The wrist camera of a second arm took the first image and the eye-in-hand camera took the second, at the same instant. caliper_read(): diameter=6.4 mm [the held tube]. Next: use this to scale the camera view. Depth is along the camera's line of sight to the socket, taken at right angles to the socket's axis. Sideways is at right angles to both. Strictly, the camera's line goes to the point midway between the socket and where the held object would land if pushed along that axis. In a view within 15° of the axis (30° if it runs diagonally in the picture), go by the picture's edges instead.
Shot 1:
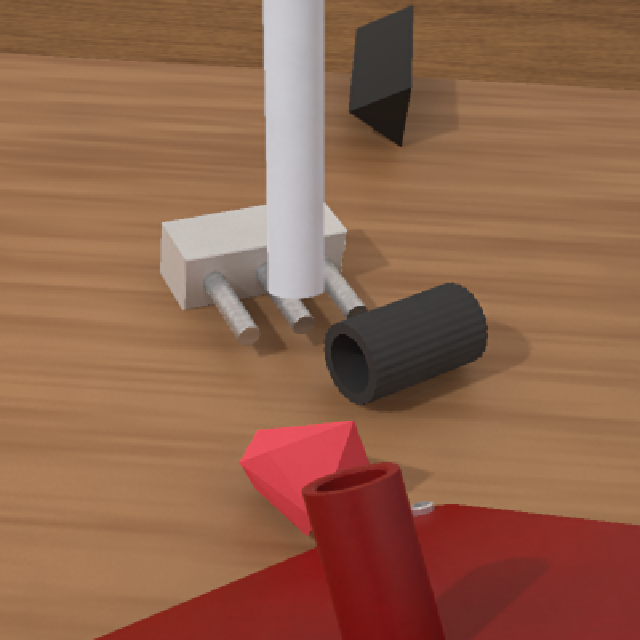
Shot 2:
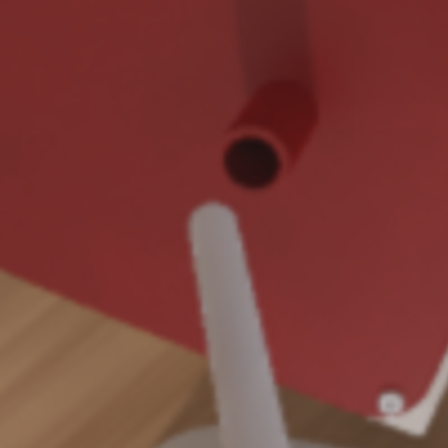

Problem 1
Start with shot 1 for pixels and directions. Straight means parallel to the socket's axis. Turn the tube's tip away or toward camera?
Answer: toward

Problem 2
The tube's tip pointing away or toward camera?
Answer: away

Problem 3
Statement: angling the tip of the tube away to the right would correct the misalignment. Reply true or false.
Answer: true

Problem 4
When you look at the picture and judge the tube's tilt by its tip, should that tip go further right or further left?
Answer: The tip should go further right.

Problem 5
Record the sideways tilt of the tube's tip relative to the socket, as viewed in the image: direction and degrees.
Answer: Left, 14°
